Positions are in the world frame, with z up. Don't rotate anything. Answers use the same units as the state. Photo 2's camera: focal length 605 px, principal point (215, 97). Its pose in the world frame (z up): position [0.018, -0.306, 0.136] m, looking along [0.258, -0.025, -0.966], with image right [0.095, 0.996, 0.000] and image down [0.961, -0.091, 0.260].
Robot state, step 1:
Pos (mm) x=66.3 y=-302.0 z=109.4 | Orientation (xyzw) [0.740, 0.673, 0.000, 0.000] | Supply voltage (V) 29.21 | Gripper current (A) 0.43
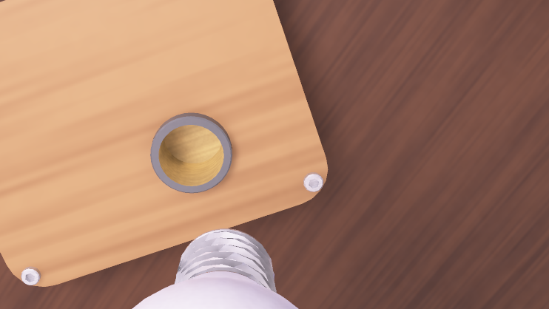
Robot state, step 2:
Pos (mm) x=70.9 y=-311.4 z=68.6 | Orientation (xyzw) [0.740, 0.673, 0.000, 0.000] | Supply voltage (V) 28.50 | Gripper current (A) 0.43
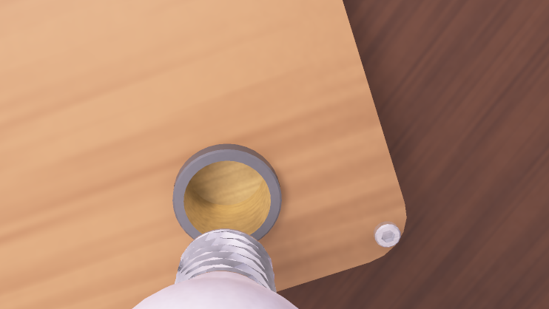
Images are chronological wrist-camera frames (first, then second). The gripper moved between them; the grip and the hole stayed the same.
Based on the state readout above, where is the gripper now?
x=70.9 y=-311.4 z=68.6
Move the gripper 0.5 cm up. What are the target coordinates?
x=70.9 y=-311.4 z=73.6
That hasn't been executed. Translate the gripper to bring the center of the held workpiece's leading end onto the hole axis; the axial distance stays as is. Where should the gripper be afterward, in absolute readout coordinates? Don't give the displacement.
x=66.0 y=-310.4 z=68.6
